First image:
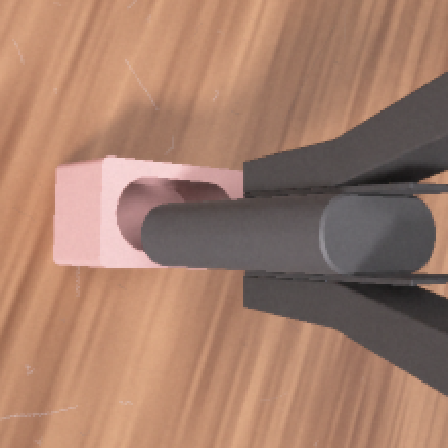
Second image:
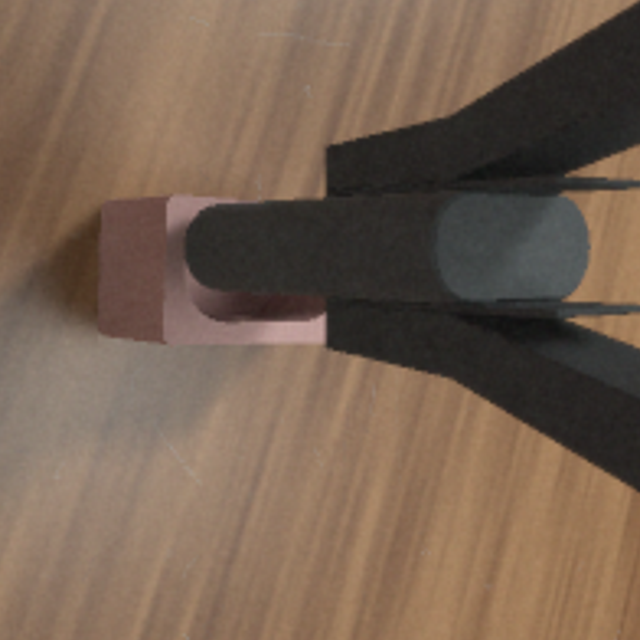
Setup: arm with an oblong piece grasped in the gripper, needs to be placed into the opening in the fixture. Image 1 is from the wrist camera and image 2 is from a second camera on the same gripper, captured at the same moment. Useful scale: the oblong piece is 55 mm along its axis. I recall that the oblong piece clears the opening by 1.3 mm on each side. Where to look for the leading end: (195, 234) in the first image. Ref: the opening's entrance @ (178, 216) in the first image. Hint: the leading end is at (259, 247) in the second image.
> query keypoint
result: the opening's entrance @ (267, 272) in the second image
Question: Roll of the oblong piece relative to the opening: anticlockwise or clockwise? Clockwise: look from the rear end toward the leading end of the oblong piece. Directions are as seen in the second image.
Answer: anticlockwise

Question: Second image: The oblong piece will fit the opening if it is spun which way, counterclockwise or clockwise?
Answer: clockwise
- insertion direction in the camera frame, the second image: [-0.63, 0.00, 0.78]

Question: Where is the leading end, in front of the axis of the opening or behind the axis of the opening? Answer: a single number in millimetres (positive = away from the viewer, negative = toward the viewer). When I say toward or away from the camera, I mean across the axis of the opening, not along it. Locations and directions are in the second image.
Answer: -3.2

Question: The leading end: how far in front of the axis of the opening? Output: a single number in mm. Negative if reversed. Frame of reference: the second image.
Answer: 3.2
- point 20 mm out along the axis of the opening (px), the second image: (344, 274)

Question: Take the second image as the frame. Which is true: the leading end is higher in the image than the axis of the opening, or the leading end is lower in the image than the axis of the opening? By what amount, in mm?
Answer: 4.1 mm higher

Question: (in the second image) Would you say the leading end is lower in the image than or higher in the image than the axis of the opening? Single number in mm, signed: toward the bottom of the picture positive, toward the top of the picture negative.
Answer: -4.1
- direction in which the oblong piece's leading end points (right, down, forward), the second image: [-0.63, 0.00, 0.78]
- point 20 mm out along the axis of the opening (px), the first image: (233, 214)
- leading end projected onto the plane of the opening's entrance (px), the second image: (252, 247)
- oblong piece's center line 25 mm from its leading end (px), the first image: (268, 234)
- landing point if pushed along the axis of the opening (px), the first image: (190, 234)

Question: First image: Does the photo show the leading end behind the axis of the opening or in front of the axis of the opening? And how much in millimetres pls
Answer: 3.0 mm behind

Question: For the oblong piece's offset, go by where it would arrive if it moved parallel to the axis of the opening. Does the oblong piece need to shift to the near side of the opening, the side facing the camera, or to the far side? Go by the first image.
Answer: near
